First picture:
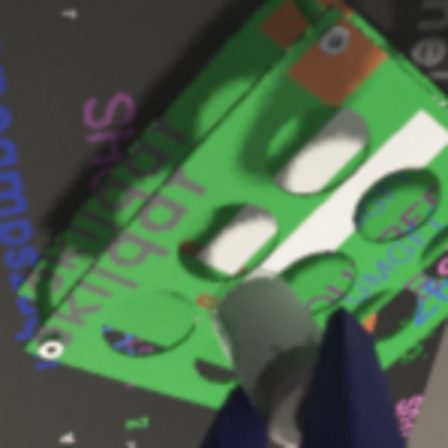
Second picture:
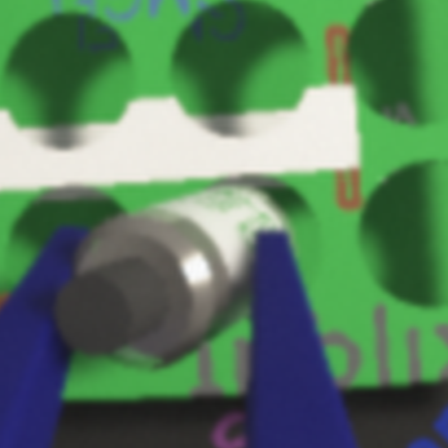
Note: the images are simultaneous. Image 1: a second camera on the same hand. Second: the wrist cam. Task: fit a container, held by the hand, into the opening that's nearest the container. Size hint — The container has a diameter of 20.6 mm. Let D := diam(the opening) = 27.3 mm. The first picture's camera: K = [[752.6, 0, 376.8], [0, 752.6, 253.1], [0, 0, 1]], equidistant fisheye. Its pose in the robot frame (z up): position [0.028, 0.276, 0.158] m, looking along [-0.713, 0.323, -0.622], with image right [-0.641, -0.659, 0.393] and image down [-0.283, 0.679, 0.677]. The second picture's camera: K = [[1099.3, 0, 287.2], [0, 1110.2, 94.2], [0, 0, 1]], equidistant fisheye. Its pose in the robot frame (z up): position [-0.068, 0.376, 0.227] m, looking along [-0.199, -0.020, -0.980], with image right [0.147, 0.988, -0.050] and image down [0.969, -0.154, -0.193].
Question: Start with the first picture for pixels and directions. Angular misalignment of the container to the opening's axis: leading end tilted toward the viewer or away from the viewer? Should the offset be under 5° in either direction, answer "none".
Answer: Away

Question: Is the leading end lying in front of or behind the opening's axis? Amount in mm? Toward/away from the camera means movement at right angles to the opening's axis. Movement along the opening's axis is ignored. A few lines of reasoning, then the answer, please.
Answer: Leading end at [249, 302], opening at [228, 244]
Gap along the axis ≈ 21.4 mm
Pushed straight in, it lands at [225, 242]
Its miss has a component of 2.7 px toward the viewer
Scale that way ≈ 2.72 px/mm
Offset = 2.7 / 2.72 = 1.0 mm
=> 1.0 mm in front

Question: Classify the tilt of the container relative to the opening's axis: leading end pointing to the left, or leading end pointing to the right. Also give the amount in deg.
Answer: 6° left

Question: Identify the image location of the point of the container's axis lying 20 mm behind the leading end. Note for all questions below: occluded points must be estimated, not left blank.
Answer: [276, 347]

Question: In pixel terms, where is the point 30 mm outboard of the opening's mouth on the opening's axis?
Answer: [263, 331]

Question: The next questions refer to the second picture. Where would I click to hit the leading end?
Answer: [239, 246]

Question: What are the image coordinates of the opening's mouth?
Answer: [249, 246]

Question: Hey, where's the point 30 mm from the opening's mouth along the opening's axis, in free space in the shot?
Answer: [233, 235]

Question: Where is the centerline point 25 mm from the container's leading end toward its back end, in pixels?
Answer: [185, 271]

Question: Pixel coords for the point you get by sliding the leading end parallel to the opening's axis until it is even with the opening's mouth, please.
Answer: [250, 253]
